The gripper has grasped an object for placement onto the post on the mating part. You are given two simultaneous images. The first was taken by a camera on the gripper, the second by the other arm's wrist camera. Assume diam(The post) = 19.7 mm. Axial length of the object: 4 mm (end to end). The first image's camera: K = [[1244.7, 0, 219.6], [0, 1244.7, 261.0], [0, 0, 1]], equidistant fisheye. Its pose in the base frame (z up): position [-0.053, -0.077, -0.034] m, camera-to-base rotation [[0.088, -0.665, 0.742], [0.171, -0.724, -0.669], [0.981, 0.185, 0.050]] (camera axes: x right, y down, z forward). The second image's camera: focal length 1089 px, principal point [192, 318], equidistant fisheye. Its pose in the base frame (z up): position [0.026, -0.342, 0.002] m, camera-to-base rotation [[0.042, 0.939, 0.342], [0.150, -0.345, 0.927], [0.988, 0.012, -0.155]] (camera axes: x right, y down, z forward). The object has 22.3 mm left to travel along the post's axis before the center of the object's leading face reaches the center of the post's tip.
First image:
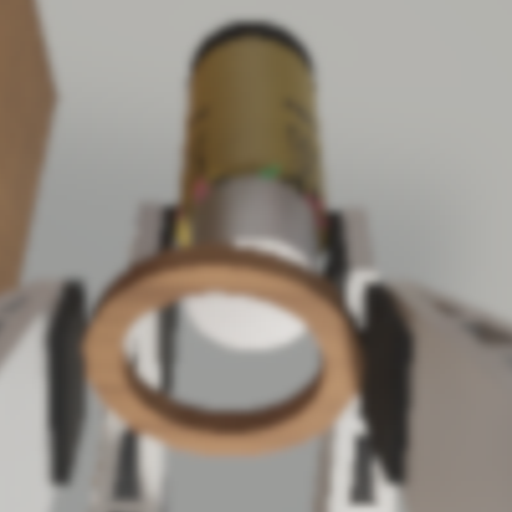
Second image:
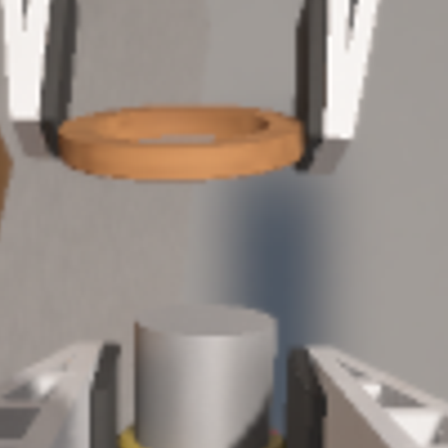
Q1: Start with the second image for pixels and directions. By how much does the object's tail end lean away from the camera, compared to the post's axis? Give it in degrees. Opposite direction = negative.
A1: -8
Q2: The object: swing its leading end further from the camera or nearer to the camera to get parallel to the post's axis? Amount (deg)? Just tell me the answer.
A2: 8 deg nearer
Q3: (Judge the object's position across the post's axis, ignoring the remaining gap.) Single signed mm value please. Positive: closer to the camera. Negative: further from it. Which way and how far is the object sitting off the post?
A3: -9
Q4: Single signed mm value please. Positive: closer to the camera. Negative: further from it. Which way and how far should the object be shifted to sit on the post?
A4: 9
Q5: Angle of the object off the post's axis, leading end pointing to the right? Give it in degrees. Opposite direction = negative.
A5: 2
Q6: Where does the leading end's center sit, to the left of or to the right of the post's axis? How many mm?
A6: 4 mm left
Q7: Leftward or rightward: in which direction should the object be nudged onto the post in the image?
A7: Rightward
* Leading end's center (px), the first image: [224, 344]
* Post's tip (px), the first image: [252, 295]
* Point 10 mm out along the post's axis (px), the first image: [252, 338]
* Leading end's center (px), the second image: [180, 153]
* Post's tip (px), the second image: [205, 319]
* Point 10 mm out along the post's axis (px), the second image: [207, 248]
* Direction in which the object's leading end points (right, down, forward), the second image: [0.02, 0.94, 0.35]
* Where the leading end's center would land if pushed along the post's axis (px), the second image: [177, 305]
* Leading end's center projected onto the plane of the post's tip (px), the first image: [227, 245]
